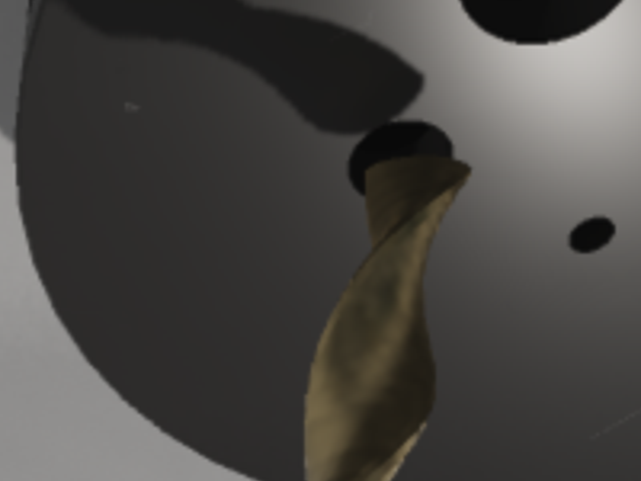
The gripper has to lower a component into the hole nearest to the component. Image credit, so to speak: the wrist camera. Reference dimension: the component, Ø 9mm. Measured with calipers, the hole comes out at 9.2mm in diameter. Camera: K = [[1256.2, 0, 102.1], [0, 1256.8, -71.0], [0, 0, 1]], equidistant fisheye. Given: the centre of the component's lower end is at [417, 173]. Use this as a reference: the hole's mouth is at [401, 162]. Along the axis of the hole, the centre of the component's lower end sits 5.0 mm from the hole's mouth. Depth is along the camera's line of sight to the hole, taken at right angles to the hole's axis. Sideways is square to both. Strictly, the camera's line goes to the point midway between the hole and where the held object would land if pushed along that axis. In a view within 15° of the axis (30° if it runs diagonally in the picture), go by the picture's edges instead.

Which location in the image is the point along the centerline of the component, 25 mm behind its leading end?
[358, 448]
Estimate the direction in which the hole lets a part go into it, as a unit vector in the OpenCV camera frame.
[0.01, -0.49, 0.87]
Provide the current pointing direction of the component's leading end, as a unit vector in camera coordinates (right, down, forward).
[0.32, -0.61, 0.73]
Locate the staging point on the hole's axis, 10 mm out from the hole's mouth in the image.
[423, 245]
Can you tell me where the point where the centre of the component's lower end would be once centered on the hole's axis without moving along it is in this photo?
[412, 202]
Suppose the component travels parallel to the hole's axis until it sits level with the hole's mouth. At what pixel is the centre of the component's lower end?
[406, 133]
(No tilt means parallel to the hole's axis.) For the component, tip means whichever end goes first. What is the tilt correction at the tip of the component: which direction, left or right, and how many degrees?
Left, 20°
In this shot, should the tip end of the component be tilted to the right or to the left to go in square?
It should be tilted to the left.
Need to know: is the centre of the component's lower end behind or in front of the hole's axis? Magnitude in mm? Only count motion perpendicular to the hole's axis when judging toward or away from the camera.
in front, 2.9 mm
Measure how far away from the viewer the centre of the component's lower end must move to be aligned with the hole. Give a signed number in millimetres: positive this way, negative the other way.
2.9
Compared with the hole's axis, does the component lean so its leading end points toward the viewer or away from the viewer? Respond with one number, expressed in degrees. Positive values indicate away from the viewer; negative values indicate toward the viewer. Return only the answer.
-4
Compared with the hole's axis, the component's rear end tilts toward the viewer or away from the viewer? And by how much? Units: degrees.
away, 4°
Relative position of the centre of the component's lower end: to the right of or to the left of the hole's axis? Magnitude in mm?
right, 1.1 mm
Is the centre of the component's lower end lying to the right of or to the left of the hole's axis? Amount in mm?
right, 1.1 mm
